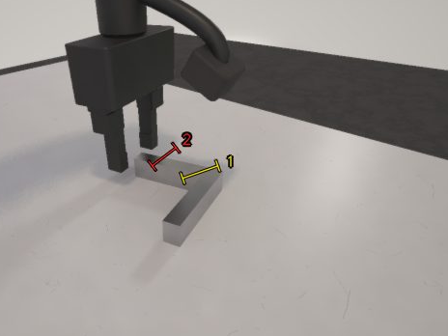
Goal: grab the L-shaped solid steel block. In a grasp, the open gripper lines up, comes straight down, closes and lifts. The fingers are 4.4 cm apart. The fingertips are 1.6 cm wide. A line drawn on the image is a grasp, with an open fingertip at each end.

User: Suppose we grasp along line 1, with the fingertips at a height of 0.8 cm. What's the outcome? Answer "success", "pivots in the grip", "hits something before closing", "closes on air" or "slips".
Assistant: hits something before closing
